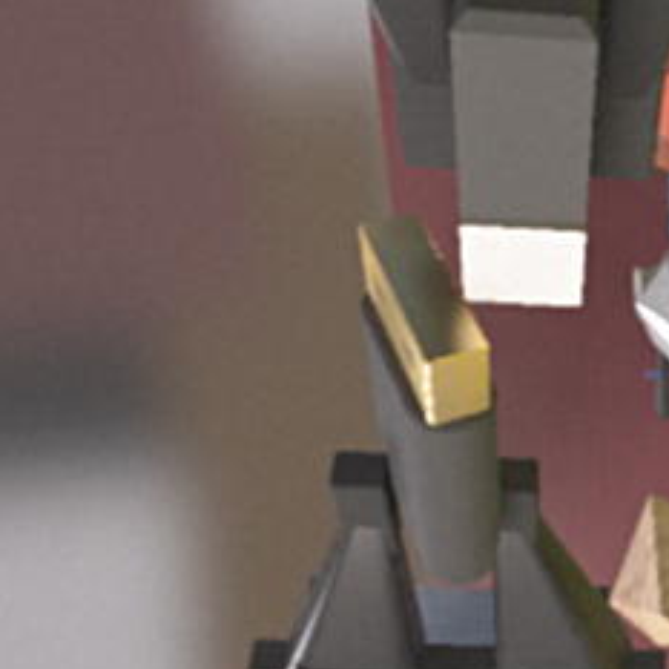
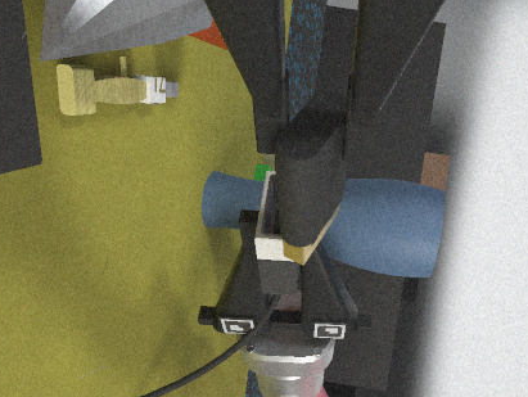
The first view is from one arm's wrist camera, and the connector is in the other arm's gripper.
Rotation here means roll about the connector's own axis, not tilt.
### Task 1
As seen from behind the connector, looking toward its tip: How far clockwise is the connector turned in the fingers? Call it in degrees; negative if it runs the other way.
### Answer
25

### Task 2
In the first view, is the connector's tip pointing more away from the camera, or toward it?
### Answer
Toward
